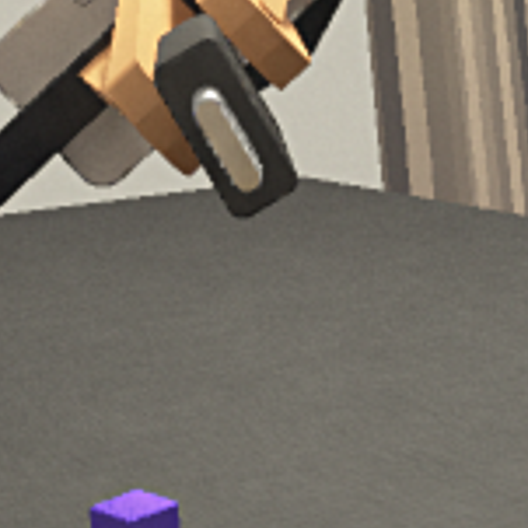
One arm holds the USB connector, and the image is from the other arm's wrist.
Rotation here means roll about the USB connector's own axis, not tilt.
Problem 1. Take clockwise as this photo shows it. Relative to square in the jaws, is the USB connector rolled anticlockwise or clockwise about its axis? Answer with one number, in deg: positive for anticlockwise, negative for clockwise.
-12
